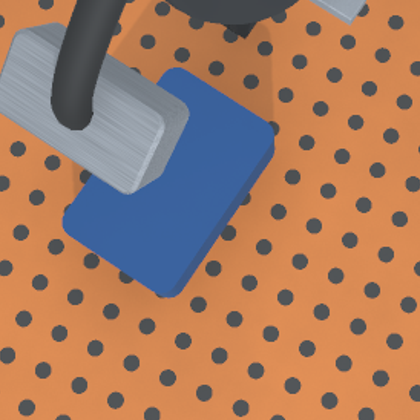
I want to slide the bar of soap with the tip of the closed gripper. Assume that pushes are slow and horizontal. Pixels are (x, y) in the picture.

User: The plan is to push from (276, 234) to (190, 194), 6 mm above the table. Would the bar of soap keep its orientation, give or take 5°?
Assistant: Yes.
